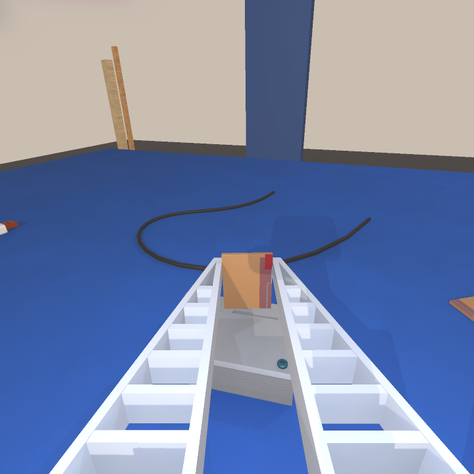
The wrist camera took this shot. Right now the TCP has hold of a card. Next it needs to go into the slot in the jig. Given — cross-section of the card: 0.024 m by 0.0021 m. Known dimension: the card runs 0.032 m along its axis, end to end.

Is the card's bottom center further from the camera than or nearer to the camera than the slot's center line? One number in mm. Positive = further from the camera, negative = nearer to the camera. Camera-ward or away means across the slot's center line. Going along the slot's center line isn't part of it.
-0.8
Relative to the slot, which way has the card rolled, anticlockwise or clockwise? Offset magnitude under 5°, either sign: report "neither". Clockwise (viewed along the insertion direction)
Anticlockwise
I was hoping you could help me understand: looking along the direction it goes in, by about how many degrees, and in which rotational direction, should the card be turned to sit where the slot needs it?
13.5° clockwise
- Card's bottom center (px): (247, 307)
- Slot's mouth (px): (255, 314)
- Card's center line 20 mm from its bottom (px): (247, 275)
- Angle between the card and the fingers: 87.4°
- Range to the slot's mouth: 16.1 cm
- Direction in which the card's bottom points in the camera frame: [0.02, 0.90, 0.44]
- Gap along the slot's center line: 5.4 mm
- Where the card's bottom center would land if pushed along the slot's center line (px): (247, 315)
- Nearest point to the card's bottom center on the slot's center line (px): (255, 306)
